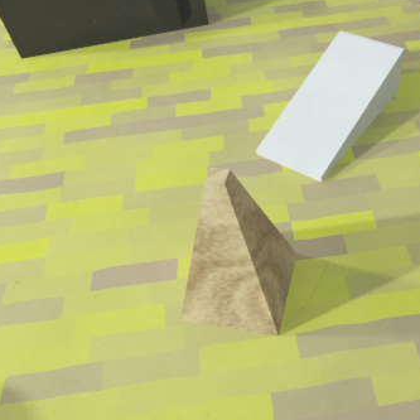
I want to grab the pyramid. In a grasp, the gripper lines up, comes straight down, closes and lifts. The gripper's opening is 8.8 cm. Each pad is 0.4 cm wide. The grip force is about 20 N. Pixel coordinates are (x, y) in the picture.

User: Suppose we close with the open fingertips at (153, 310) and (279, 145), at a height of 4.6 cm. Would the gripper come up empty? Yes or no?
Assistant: No
